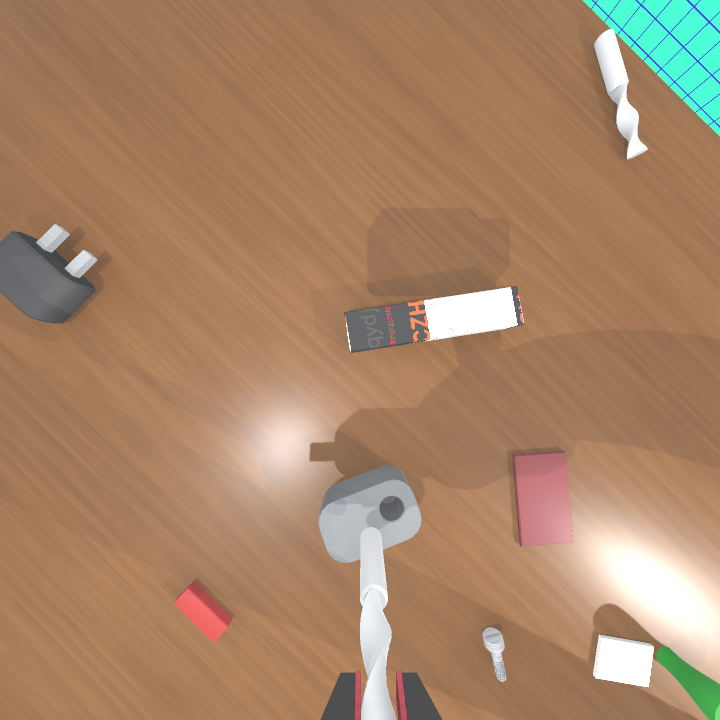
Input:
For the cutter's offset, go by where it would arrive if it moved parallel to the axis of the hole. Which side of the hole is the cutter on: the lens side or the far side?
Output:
the far side

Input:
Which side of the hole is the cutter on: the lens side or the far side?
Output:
the far side

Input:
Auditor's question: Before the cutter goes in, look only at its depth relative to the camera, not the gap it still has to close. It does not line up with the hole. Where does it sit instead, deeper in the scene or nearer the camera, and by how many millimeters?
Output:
Deeper in the scene, 5.5 mm

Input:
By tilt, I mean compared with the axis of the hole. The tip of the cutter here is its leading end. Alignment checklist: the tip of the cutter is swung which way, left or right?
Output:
right

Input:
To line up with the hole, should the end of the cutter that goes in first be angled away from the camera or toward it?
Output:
away

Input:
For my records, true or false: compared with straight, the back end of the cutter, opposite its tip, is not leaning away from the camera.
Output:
False

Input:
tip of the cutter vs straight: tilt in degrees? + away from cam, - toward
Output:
-2°

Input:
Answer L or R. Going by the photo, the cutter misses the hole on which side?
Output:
L

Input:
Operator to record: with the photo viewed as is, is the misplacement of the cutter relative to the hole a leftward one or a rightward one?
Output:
Leftward

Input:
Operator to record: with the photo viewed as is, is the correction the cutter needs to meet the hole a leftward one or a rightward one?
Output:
Rightward
